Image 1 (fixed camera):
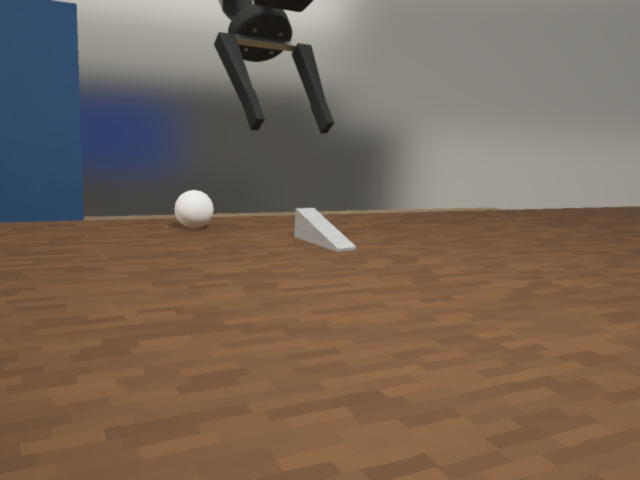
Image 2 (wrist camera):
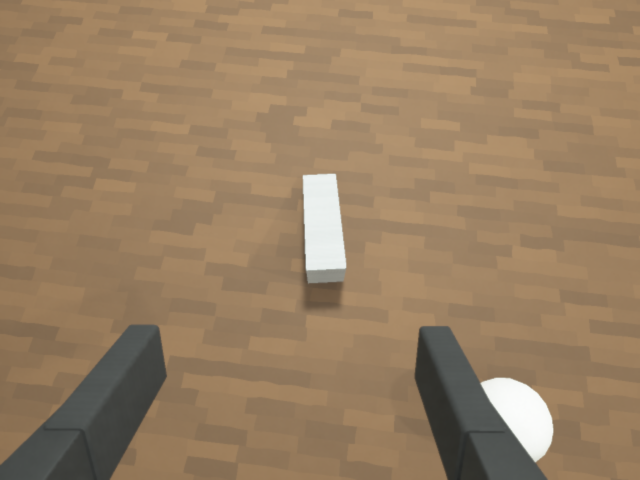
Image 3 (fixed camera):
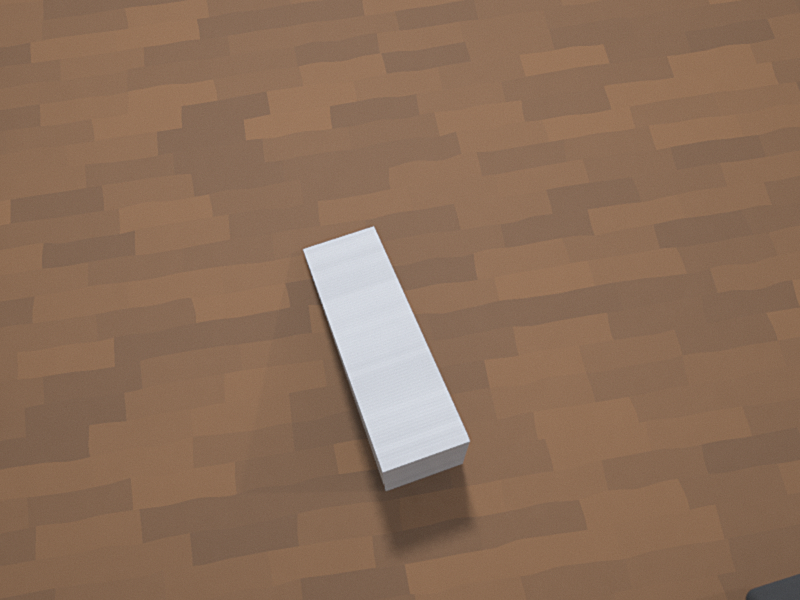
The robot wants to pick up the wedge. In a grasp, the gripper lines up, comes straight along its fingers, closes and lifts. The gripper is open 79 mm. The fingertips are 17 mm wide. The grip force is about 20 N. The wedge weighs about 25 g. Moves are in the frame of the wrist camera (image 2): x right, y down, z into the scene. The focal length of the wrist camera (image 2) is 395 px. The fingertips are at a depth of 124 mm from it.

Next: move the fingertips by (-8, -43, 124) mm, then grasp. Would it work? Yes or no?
Yes

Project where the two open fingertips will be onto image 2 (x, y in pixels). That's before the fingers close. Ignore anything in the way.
(229, 227) and (355, 227)

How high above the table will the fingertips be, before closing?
11 mm

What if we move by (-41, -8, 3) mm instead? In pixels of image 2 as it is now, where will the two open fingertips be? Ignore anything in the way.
(39, 325) and (284, 326)

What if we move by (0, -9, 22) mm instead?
(187, 310) and (401, 311)

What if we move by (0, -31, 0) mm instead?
(163, 252) and (416, 253)

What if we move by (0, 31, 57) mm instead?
(213, 385) and (385, 386)
